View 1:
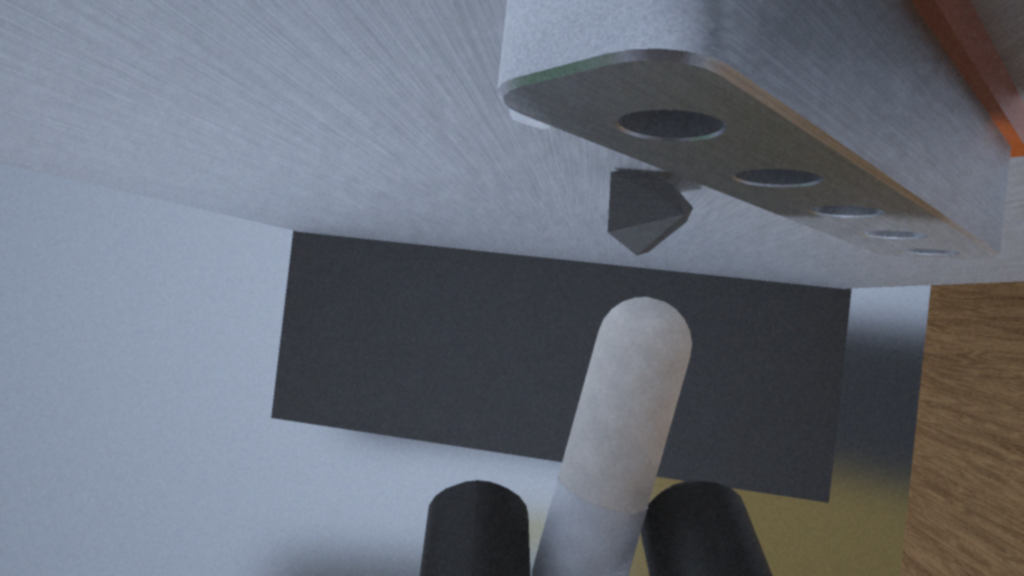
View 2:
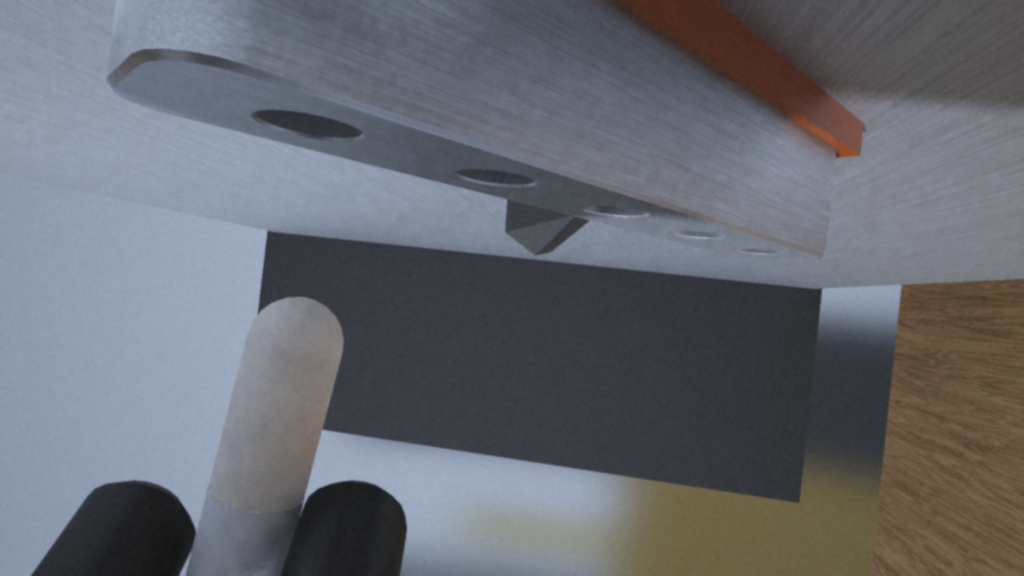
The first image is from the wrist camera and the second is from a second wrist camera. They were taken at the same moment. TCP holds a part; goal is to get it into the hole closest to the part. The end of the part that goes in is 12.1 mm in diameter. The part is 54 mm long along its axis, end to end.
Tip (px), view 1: [656, 299]
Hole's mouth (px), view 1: [669, 126]
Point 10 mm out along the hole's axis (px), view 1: [660, 204]
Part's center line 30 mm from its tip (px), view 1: [595, 516]
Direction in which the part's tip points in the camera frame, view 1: [0.26, -0.96, -0.04]
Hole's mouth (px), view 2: [309, 126]
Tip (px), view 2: [307, 299]
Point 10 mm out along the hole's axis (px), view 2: [300, 204]
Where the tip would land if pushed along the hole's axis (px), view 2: [326, 133]
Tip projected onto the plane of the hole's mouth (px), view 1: [674, 133]
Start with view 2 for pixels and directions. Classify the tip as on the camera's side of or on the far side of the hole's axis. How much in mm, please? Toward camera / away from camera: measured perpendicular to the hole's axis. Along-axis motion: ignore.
Far side, 2.2 mm
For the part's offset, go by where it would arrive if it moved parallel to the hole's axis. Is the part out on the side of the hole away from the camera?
Yes
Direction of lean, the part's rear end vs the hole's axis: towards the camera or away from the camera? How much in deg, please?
Away, 6 deg
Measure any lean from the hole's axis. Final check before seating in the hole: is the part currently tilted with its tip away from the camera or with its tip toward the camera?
It is tilted with its tip 6° toward the camera.
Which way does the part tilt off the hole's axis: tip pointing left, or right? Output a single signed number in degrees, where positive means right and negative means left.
7
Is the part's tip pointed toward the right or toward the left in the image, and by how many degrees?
Toward the right, 7°
